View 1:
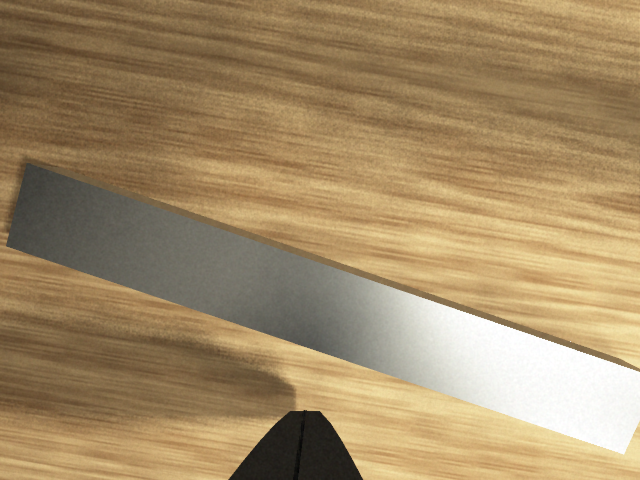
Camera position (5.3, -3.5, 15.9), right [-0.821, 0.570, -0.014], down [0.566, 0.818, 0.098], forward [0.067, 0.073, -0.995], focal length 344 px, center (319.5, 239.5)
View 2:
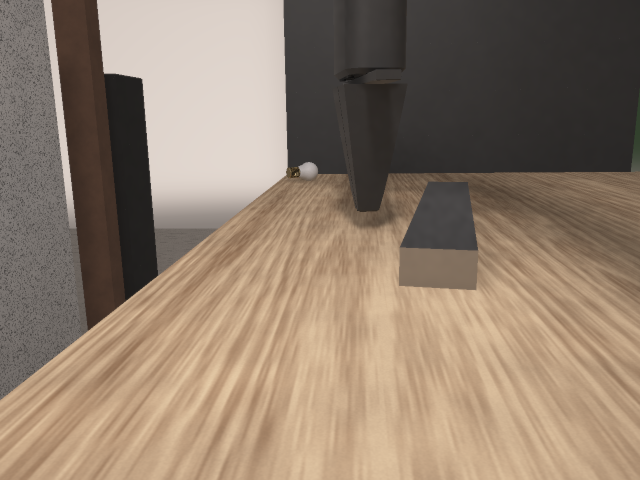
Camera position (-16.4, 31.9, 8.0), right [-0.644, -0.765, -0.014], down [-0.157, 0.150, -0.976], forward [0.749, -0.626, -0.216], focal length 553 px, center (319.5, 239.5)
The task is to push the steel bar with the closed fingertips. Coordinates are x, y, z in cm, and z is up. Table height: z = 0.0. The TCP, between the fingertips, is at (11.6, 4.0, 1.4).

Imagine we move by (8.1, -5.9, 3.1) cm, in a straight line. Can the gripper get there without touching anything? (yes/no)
yes
